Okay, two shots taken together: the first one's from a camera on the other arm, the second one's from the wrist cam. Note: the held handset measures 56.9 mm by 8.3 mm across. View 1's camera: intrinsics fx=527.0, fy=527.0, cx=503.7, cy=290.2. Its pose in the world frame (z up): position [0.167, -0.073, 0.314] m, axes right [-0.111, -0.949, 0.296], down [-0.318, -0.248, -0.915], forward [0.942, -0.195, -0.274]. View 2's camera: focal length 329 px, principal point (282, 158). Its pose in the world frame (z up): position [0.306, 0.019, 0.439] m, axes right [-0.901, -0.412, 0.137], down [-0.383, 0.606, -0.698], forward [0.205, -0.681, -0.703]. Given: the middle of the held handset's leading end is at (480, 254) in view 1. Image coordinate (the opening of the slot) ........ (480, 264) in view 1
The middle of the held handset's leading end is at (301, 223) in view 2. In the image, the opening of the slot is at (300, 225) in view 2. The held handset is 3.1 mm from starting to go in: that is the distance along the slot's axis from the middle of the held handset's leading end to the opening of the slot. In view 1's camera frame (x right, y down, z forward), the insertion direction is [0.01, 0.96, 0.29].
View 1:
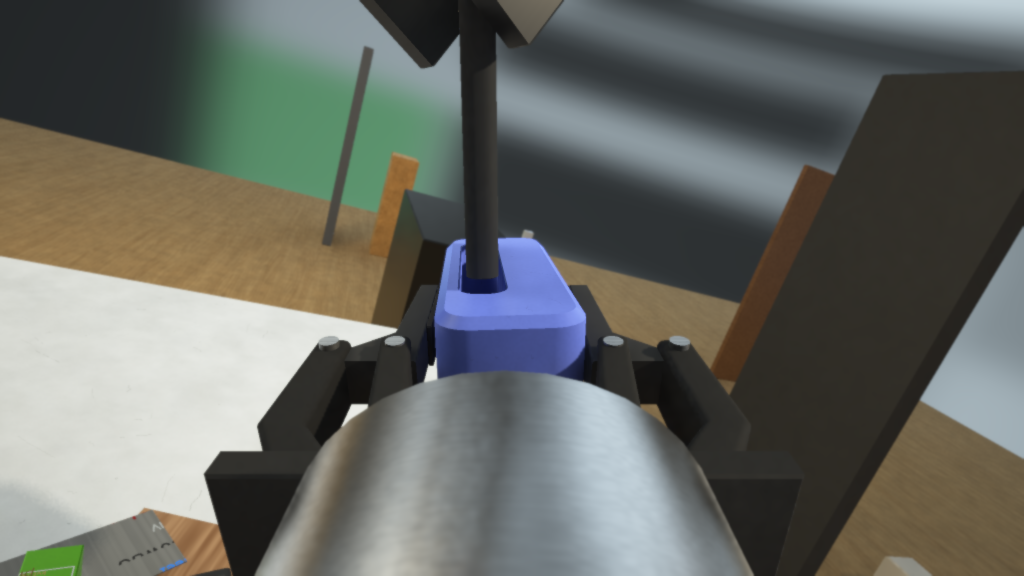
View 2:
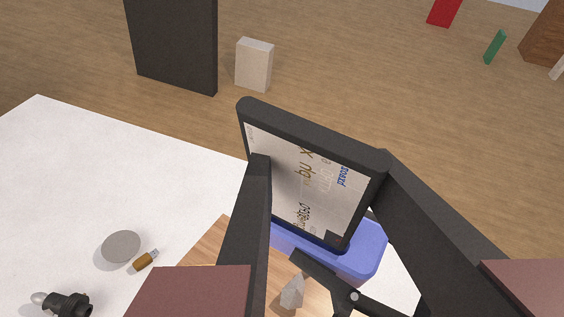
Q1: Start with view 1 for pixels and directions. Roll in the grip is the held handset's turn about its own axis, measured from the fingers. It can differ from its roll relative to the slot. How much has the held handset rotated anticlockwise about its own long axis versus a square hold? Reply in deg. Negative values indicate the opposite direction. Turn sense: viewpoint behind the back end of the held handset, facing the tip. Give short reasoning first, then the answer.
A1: Across its tip, its midline runs from (466, 254) to (494, 254)
Square in the fingers, that would run from (468, 256) to (492, 252)
So it's rolled about 29° clockwise
Answer: -29
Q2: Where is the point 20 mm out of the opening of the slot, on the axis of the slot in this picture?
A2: (479, 197)
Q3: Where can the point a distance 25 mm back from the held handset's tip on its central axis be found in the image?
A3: (478, 169)
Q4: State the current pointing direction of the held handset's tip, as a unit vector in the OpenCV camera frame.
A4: [0.01, 0.96, 0.29]
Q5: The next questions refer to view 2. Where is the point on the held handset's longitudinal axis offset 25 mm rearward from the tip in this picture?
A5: (303, 208)
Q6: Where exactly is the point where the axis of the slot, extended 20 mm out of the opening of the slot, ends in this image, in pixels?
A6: (302, 213)
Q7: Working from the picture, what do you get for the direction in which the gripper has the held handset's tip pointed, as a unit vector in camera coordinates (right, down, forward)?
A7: [0.02, 0.50, 0.87]
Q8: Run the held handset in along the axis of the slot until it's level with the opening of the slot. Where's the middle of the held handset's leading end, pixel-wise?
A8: (301, 225)
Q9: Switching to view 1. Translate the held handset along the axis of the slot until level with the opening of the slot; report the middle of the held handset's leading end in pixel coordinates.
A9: (480, 264)
